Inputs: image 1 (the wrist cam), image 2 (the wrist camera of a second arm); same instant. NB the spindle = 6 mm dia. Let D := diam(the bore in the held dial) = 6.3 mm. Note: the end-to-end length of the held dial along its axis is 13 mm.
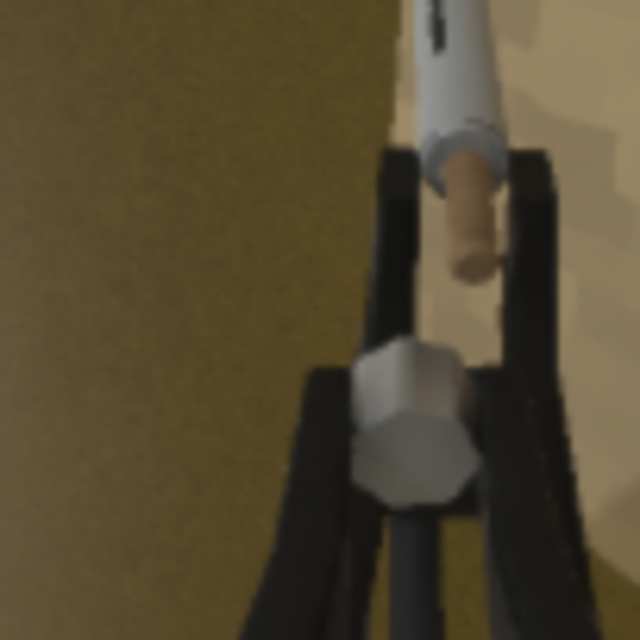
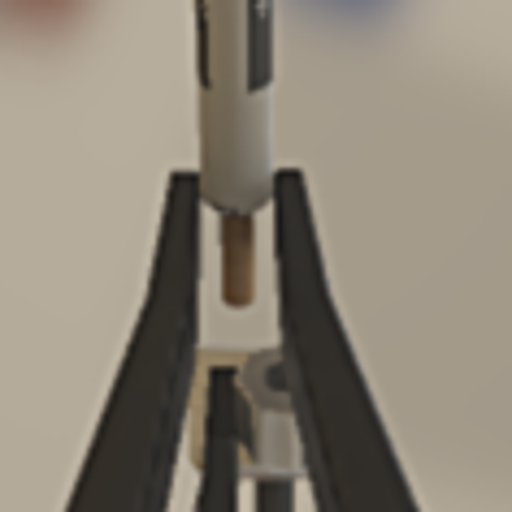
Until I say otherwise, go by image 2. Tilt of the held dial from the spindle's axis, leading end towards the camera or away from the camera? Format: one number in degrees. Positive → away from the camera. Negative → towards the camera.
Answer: 0
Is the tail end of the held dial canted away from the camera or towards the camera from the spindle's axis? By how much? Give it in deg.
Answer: 0°
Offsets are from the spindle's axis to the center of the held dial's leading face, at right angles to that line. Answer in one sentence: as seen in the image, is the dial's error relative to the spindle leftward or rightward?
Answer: Its error is rightward.
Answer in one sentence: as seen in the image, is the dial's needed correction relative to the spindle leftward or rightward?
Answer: Its needed correction is leftward.
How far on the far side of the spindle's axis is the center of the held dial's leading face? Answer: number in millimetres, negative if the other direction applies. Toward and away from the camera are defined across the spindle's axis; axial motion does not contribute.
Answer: -16
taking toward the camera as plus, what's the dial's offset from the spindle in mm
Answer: +16 mm
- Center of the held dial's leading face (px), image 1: (412, 384)
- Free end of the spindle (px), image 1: (475, 268)
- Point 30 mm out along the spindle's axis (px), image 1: (492, 448)
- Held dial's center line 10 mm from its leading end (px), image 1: (413, 441)
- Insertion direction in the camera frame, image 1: [-0.01, -0.52, 0.86]
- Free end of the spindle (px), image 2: (238, 300)
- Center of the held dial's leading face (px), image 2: (282, 376)
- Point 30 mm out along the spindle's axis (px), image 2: (240, 420)
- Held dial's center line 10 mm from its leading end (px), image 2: (281, 420)
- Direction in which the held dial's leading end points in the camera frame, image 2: [-0.03, -0.90, -0.43]
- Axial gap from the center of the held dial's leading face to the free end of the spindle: 1 mm
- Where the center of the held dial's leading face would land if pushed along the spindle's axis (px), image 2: (282, 371)
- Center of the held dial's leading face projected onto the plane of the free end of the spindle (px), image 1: (412, 377)
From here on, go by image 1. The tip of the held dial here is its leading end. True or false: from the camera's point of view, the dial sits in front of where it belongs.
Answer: False
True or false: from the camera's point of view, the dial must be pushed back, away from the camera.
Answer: False
